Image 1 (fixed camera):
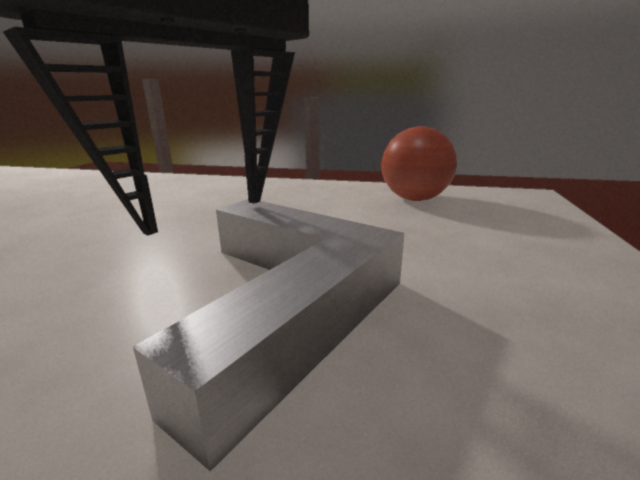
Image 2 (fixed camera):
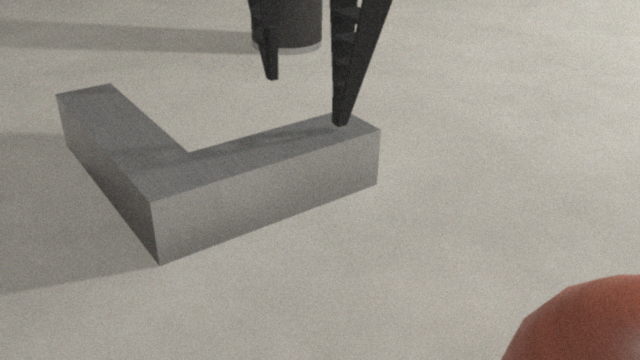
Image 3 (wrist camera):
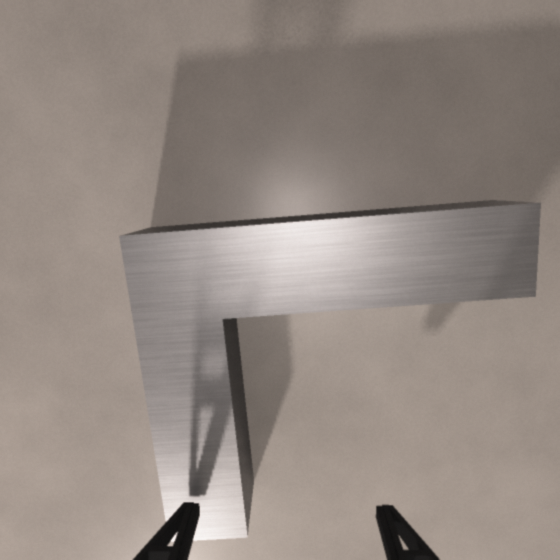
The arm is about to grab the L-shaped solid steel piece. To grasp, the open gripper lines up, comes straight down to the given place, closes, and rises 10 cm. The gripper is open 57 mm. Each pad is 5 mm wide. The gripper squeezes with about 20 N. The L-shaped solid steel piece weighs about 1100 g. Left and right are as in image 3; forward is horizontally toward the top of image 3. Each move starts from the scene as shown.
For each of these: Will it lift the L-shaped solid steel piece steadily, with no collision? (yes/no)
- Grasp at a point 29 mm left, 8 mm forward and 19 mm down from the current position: no
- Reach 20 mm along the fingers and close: no
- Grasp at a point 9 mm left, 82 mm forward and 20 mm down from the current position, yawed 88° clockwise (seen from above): yes
